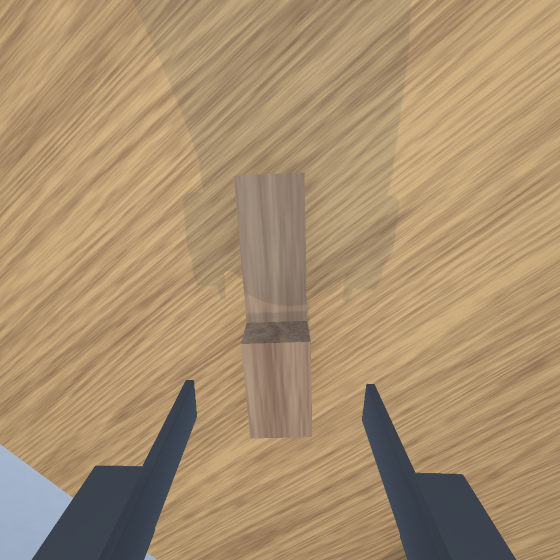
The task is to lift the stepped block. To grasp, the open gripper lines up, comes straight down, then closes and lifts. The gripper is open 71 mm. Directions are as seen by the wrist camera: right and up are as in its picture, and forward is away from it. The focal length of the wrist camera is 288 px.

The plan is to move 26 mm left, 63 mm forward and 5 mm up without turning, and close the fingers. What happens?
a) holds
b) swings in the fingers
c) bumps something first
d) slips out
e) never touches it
c

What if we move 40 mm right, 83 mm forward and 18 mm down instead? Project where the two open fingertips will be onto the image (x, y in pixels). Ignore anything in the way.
(286, 374) and (385, 377)

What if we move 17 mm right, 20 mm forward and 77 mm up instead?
(243, 226) and (387, 229)

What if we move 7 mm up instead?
(197, 380) and (364, 383)

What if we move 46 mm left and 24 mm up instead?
(88, 340) and (254, 344)

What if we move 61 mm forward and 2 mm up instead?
(223, 356) and (335, 358)

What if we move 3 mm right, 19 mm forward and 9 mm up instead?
(214, 364) and (358, 367)

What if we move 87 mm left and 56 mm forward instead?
(81, 360) and (195, 363)
